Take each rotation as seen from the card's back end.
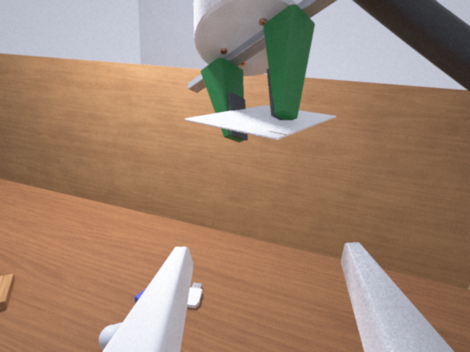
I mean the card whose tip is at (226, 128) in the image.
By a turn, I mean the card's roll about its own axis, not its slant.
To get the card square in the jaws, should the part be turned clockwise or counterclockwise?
Clockwise
